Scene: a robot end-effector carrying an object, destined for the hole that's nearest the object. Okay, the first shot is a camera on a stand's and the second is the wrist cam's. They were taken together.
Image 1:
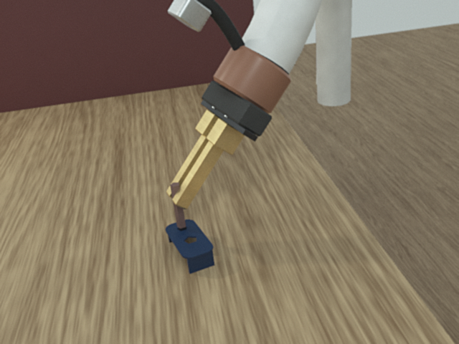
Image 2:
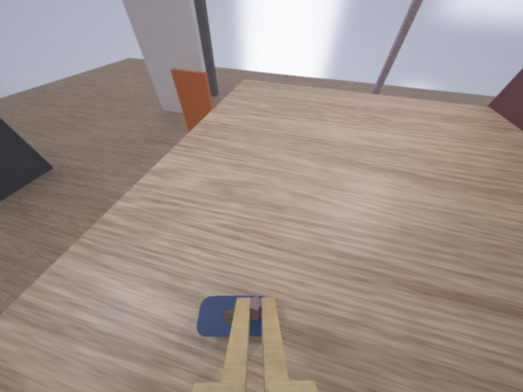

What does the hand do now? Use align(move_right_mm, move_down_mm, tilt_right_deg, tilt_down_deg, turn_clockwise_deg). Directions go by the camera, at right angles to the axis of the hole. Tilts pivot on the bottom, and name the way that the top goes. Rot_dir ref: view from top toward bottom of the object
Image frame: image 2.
align(-0.1, 0.1, 0, 0, 0)
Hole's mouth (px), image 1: (182, 228)
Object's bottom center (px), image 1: (181, 225)
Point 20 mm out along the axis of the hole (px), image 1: (179, 213)
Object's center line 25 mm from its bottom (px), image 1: (178, 207)
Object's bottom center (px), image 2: (255, 314)
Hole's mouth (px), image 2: (255, 315)
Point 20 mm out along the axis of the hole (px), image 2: (255, 311)
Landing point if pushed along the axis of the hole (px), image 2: (255, 315)
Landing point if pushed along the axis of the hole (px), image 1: (182, 228)
